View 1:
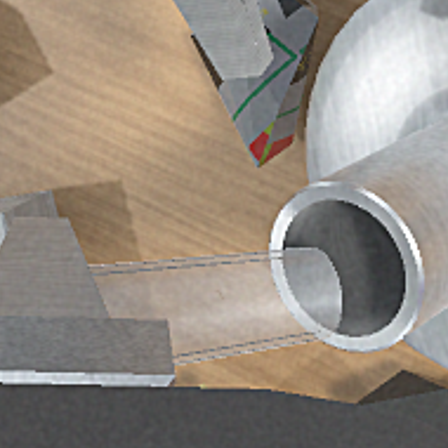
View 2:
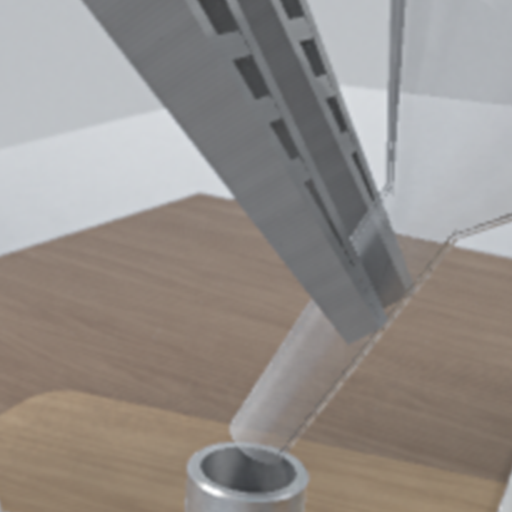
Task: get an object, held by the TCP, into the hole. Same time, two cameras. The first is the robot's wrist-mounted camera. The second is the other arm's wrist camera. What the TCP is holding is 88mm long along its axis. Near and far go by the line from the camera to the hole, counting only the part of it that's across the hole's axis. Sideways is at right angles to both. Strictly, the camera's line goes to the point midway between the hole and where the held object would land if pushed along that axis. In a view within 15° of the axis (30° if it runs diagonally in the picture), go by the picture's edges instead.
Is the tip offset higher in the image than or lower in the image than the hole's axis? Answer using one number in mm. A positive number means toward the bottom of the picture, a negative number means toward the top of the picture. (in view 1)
0.9
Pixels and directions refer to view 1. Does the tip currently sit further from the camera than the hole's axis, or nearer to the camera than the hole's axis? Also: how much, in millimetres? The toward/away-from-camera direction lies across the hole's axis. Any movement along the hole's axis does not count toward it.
Further, 1.4 mm
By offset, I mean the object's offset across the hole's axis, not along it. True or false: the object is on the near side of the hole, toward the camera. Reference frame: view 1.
False
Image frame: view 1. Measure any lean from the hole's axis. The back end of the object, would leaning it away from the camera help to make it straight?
No
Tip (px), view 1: x=316, y=293
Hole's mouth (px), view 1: x=342, y=268
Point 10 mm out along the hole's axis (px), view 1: x=295, y=296
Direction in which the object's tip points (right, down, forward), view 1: [0.89, -0.03, 0.45]
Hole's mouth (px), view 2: x=248, y=469
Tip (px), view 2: x=257, y=440
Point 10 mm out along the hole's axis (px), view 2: x=254, y=414
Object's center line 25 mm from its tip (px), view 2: x=337, y=329
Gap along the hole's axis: 4.7 mm
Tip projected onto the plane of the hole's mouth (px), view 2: x=254, y=465
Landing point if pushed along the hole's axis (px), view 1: x=337, y=280
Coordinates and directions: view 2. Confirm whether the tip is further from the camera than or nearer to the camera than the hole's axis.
Further
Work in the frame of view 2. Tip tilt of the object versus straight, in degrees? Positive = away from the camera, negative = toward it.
+12°
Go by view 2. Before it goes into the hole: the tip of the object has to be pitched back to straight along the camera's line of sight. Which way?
Toward the lens
